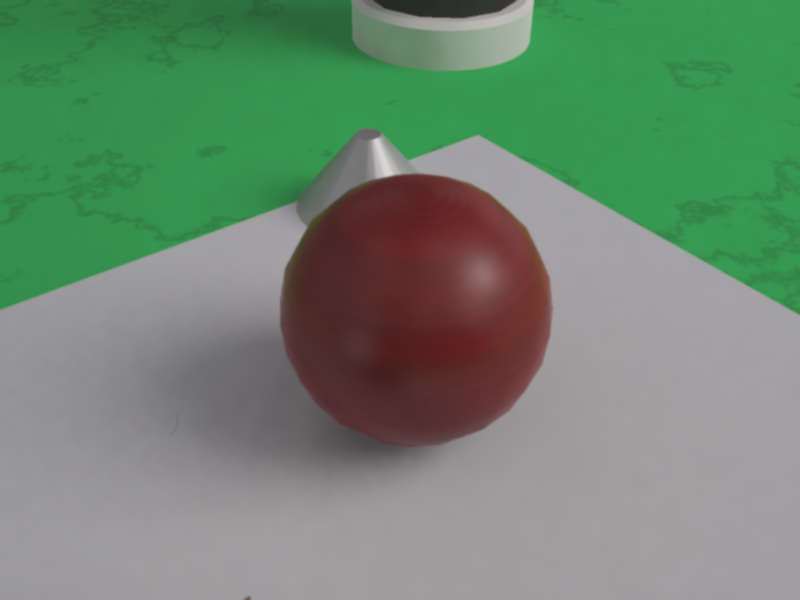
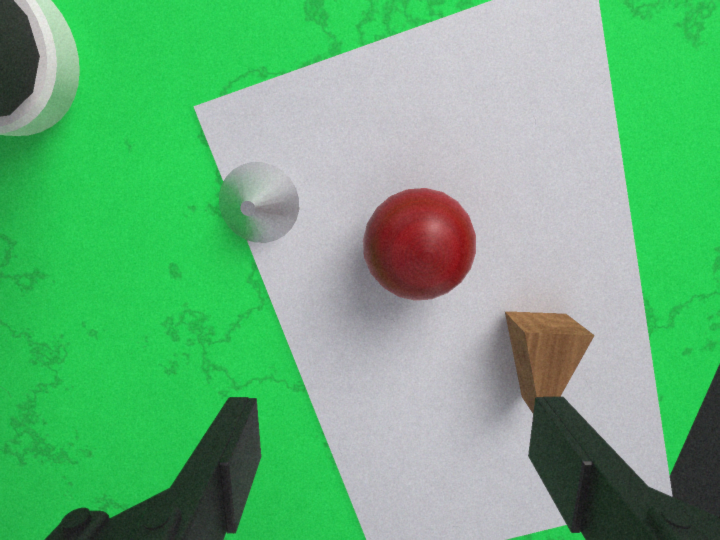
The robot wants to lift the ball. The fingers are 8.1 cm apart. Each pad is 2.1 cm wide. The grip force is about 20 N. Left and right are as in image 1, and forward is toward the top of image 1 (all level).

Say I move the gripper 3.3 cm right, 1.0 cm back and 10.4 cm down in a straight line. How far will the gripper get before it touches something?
All the way
